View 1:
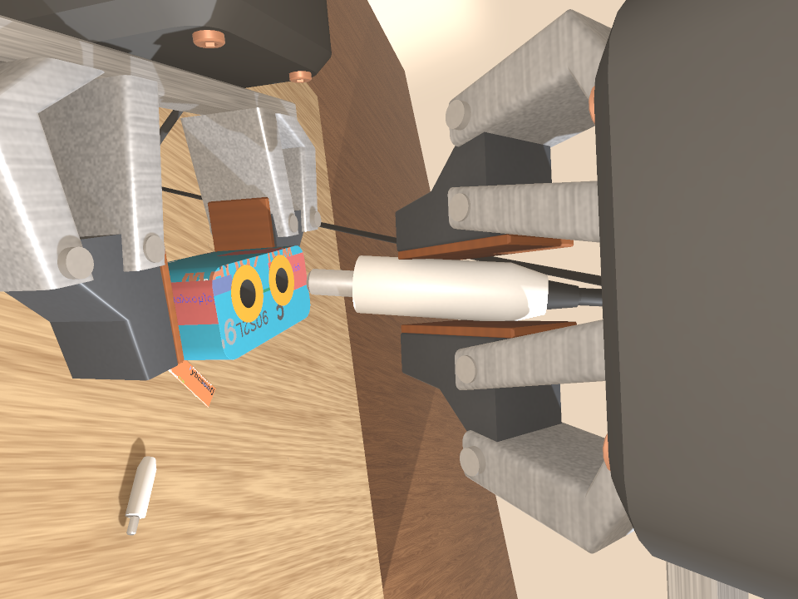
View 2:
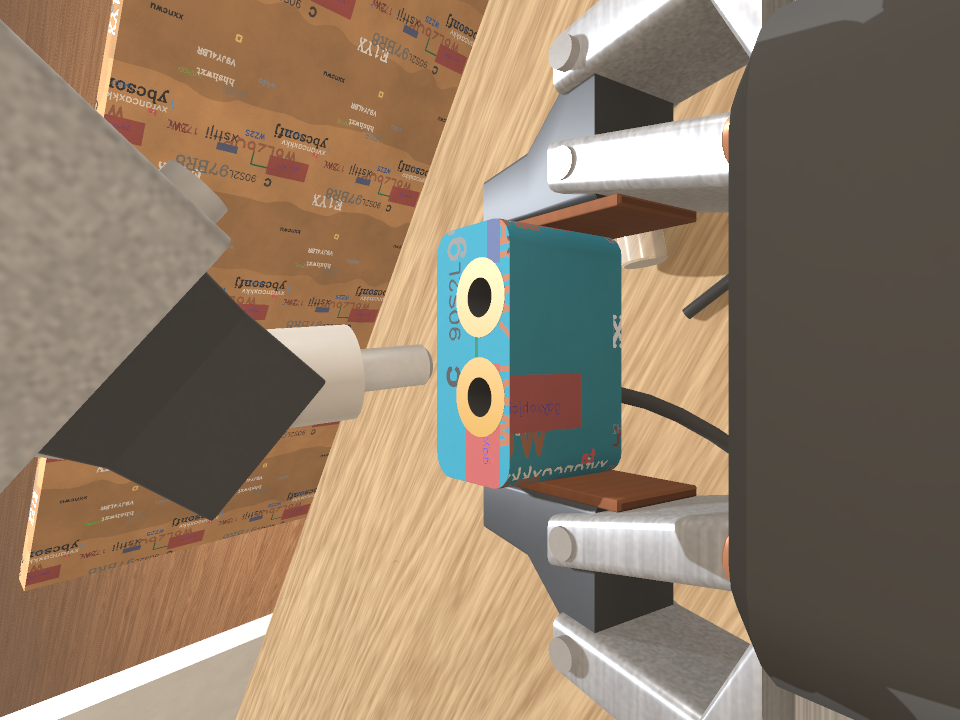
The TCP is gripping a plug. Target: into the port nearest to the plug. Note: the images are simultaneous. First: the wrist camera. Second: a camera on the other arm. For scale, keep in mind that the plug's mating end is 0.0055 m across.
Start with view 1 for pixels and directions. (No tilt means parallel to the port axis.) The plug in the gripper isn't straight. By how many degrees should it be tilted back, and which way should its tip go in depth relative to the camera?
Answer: 6°, tip away from the camera
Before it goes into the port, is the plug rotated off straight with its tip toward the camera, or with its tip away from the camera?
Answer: It's rotated with its tip toward the camera.
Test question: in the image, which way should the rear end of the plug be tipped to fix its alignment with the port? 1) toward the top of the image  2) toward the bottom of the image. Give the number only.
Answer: 1
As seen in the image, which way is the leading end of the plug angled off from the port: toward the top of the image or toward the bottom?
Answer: top
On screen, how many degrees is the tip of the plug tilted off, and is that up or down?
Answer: 6°, up
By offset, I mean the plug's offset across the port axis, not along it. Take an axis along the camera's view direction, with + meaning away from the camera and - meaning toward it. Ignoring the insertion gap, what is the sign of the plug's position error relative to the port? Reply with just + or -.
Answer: -
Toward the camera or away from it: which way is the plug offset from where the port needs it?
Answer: Toward
